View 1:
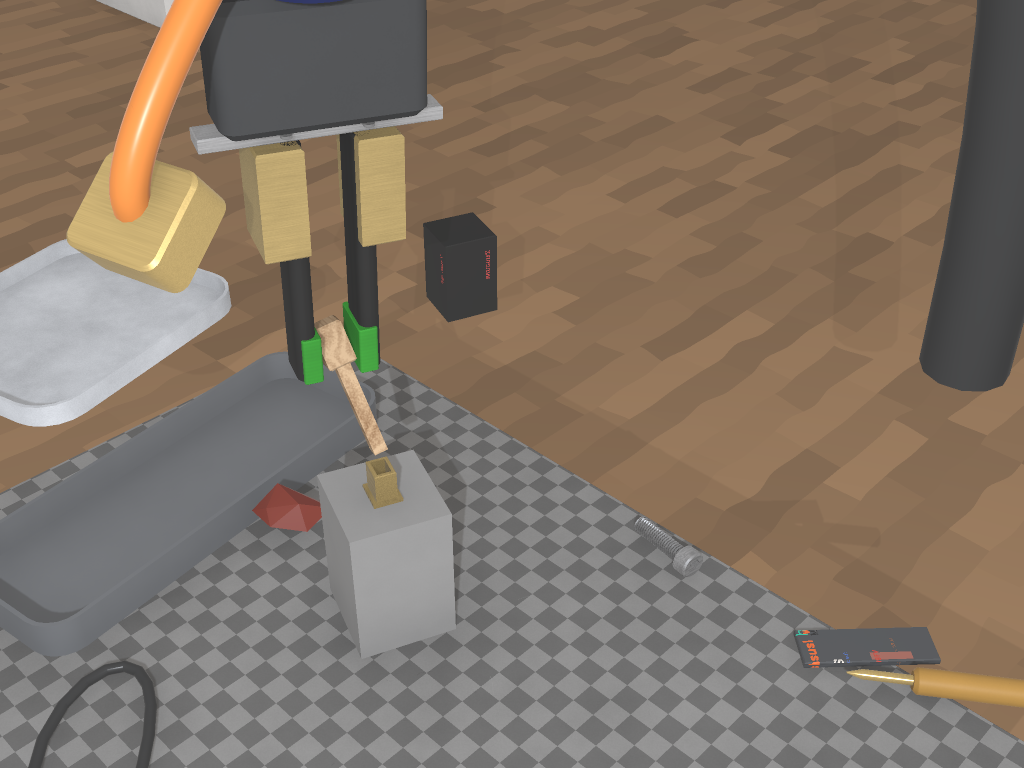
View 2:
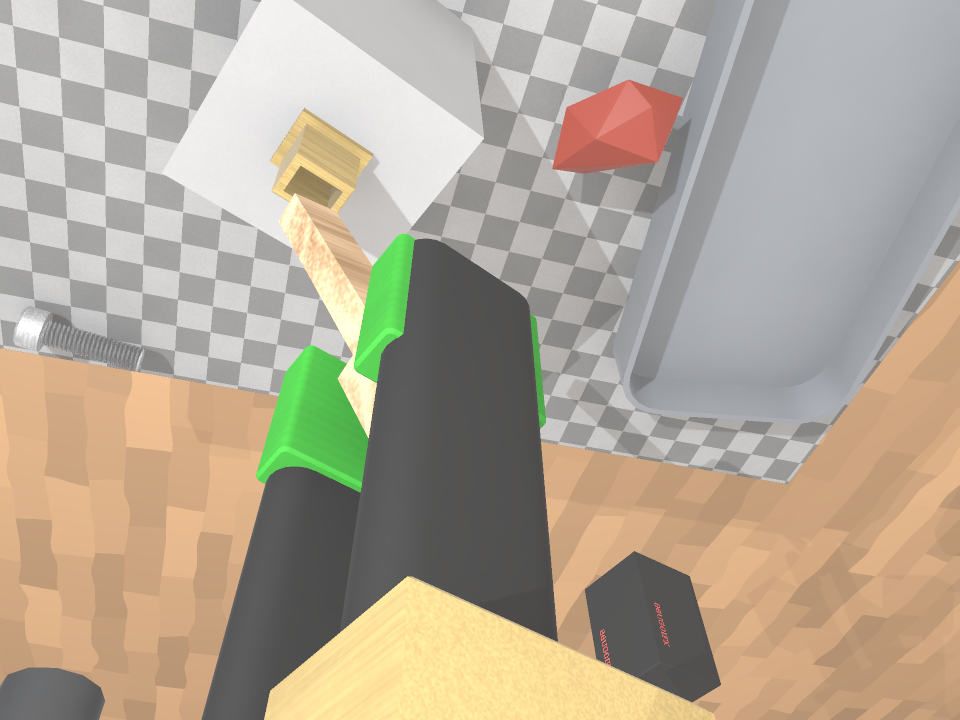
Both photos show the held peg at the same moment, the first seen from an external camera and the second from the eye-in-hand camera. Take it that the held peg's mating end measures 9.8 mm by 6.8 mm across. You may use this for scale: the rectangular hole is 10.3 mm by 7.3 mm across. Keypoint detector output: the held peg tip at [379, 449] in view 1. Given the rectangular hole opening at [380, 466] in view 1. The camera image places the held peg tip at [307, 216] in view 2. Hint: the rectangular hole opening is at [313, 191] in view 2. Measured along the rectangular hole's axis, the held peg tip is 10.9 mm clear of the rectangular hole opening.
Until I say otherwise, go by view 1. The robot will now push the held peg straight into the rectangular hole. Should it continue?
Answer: Not yet. Swing the held peg's rear end 18 degrees to the right and 15 degrees nearer to the camera, pivoting on its tip. Then slide it straight in.
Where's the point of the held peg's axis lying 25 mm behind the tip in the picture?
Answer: [359, 404]
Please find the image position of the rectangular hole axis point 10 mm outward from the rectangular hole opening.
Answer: [379, 450]
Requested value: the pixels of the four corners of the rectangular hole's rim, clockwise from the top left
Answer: [370, 462], [384, 458], [391, 471], [377, 474]
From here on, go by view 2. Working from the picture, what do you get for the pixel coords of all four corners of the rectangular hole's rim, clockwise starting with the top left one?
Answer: [300, 165], [343, 192], [325, 216], [283, 190]
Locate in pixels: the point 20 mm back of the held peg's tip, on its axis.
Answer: [338, 266]
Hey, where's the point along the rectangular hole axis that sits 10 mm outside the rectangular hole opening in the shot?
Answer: [307, 214]
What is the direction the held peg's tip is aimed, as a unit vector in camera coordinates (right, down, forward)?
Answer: [-0.43, -0.59, 0.68]
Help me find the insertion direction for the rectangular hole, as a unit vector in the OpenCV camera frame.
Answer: [-0.04, -0.63, 0.77]
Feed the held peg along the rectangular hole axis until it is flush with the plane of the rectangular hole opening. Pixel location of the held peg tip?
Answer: [313, 190]
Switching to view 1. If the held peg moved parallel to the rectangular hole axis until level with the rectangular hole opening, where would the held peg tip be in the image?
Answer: [380, 466]
